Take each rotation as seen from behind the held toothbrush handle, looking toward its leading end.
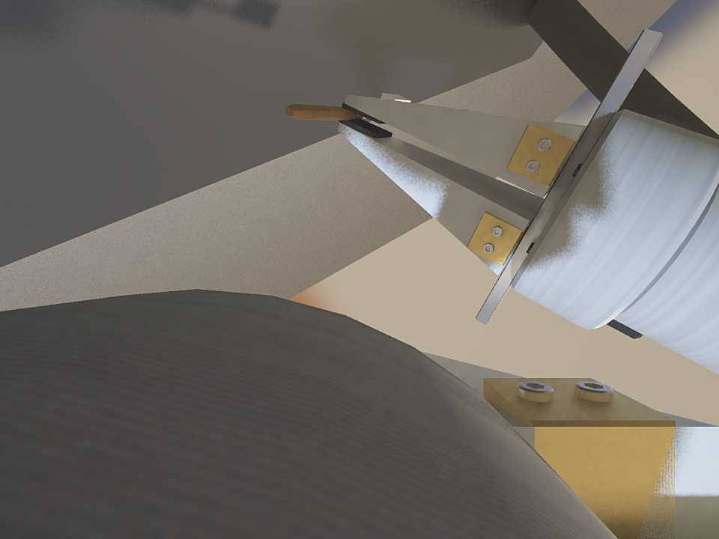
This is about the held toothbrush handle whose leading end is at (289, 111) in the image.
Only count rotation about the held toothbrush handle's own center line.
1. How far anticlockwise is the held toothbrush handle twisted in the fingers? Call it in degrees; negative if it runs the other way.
+5
